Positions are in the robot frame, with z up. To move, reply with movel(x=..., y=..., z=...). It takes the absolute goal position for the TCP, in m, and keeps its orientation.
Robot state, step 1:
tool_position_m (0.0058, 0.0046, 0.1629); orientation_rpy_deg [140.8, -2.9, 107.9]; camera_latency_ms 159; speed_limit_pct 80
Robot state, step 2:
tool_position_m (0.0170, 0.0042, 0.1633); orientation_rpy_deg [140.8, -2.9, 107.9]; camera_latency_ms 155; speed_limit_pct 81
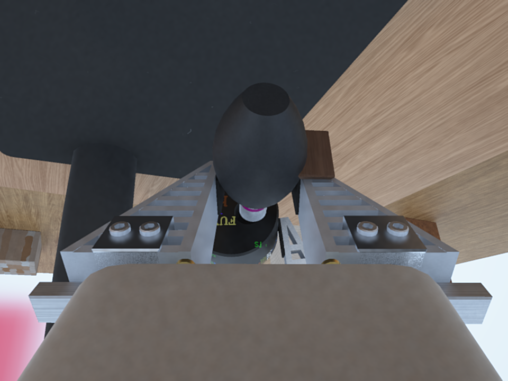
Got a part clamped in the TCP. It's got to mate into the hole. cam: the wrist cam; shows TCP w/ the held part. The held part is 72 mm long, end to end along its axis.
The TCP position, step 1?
(0.0058, 0.0046, 0.1629)
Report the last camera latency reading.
155 ms
